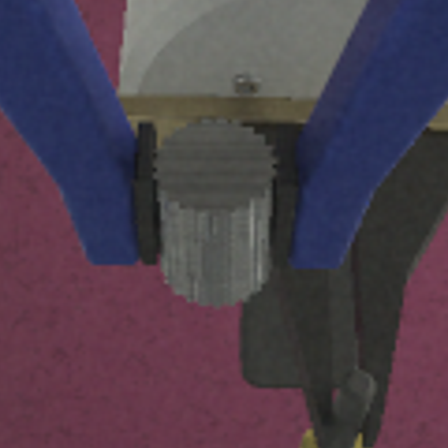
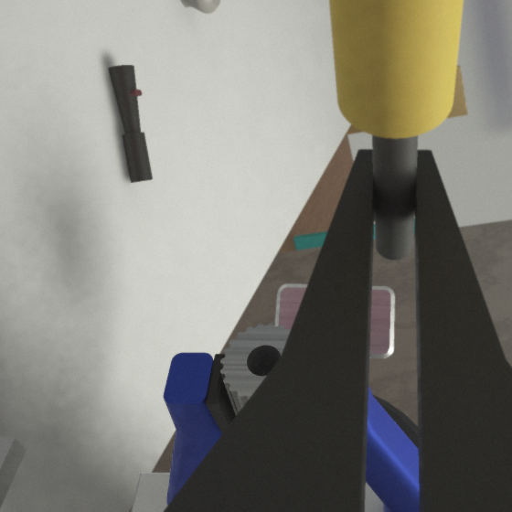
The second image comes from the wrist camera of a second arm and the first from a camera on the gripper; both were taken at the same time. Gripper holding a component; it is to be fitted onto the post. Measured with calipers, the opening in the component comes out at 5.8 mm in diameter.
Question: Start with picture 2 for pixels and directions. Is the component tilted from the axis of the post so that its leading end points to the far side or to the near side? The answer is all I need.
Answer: Far side

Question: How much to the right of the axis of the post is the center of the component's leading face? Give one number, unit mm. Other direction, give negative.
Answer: -22.7

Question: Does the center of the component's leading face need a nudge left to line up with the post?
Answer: No

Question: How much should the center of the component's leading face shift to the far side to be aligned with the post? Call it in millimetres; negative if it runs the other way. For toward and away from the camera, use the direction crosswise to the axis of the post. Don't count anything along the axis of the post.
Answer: 0.8
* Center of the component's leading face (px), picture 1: (216,260)
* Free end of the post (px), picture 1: (358,383)
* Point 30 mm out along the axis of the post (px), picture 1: (390,285)
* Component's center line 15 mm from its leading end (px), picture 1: (214,190)
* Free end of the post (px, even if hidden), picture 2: (394,248)
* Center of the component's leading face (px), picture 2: (264,360)
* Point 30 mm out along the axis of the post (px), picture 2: (393,342)
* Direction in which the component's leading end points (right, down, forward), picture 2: [0.04, -0.68, -0.74]
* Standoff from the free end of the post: 25.9 mm
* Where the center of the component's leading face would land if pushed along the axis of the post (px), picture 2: (236,279)
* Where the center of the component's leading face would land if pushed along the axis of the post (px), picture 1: (214,348)
